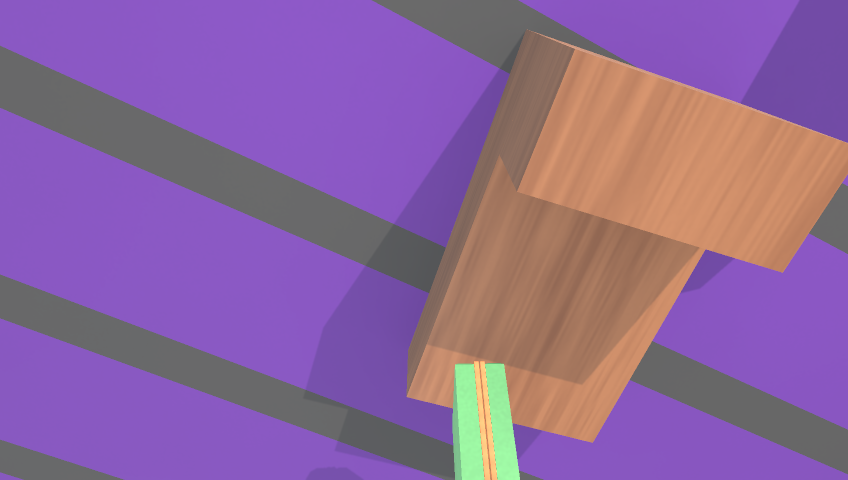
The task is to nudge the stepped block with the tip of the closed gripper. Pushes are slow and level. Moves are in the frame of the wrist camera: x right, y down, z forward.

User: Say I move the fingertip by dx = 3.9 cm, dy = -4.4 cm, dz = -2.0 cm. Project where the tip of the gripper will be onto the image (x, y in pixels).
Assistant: [722, 158]

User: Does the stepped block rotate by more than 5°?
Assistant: No

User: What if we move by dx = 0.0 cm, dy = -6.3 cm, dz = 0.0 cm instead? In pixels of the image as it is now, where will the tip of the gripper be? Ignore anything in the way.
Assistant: [476, 78]

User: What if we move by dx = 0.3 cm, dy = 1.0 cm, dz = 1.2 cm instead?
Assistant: [483, 424]

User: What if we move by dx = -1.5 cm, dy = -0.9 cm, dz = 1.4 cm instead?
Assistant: [405, 333]
